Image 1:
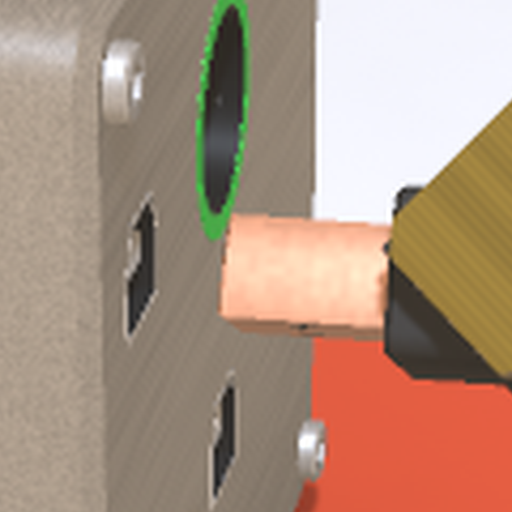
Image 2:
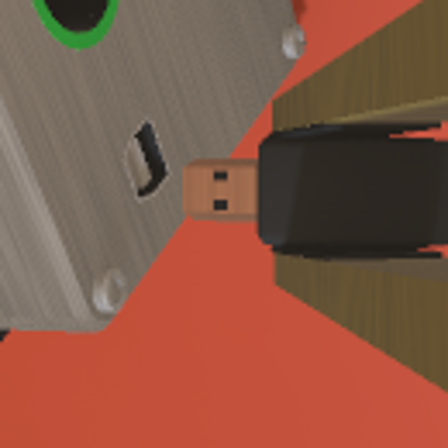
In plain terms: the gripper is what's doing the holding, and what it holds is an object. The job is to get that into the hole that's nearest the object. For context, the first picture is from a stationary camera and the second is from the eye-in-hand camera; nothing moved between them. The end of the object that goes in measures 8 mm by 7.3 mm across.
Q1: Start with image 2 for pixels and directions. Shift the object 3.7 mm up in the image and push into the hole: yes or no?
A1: No. Turn the object 34 deg counterclockwise, as seen from its back end. Then make that move, and guide it straight in.
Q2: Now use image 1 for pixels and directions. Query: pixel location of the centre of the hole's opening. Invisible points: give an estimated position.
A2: (141, 263)
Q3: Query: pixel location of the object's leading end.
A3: (232, 272)
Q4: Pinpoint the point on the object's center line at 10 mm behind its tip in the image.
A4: (373, 281)
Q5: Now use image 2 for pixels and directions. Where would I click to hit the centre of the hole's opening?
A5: (145, 162)
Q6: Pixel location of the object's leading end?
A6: (196, 189)
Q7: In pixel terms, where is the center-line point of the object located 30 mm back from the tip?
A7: (412, 192)
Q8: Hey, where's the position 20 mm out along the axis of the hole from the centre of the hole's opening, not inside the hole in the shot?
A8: (283, 158)
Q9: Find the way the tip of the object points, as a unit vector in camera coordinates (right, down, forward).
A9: [-0.89, 0.00, 0.45]
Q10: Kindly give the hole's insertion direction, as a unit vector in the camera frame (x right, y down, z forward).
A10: [-0.91, 0.03, 0.42]
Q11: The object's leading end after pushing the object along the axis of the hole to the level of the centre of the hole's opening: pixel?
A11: (148, 190)
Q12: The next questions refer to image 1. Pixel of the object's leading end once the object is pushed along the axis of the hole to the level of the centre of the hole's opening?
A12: (130, 262)
